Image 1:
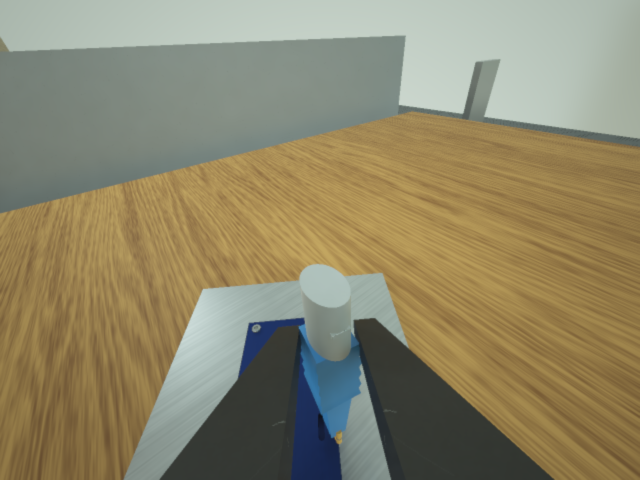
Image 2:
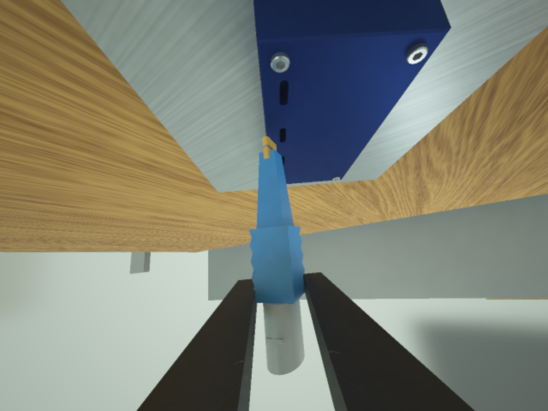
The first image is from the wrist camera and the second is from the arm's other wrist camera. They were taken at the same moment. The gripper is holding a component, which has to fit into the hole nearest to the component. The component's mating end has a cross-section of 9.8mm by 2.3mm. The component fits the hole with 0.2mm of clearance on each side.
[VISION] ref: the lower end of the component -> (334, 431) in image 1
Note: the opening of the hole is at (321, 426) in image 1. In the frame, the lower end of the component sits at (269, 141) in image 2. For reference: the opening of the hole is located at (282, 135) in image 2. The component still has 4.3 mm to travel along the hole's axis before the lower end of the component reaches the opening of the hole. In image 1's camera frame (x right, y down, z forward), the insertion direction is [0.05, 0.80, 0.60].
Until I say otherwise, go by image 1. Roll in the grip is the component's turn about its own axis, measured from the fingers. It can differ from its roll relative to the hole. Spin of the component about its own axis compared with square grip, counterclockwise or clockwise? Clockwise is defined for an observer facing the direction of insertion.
Counterclockwise
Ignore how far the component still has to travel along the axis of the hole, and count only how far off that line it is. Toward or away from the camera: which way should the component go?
Away from the camera
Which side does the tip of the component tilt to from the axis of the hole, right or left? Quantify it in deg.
1 degree left
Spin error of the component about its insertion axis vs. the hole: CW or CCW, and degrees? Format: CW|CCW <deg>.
CCW 22
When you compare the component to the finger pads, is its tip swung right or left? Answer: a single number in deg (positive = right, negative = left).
-1
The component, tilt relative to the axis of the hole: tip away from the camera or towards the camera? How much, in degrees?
6 degrees towards
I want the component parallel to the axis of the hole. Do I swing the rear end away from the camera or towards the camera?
Towards
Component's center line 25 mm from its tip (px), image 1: (332, 396)
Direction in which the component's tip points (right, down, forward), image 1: [0.05, 0.86, 0.50]
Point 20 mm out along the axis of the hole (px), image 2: (287, 181)
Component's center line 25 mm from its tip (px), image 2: (274, 205)
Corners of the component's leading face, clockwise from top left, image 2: (261, 137), (267, 135), (276, 145), (271, 146)
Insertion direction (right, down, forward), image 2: [-0.09, -0.96, 0.26]
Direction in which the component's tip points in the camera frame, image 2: [-0.08, -0.98, 0.16]
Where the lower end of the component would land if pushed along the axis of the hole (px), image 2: (268, 131)
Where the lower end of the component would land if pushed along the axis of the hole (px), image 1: (335, 434)
